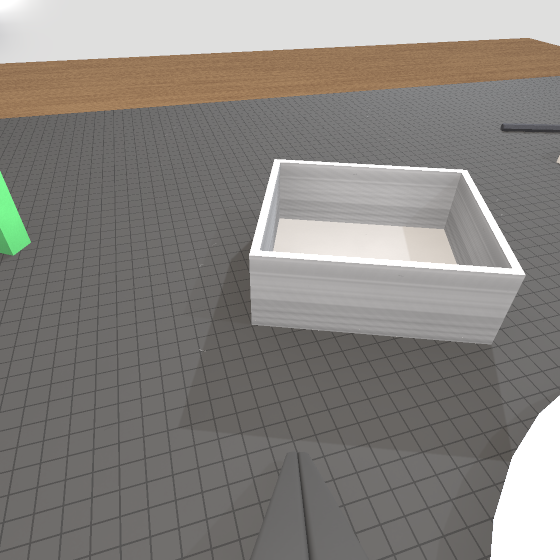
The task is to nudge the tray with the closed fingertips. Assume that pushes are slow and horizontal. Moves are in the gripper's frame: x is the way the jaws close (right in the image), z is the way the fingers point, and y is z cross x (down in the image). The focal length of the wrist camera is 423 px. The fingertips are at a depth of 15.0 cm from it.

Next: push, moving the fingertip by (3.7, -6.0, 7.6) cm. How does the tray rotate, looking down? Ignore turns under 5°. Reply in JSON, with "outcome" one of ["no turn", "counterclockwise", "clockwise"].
{"outcome": "no turn"}
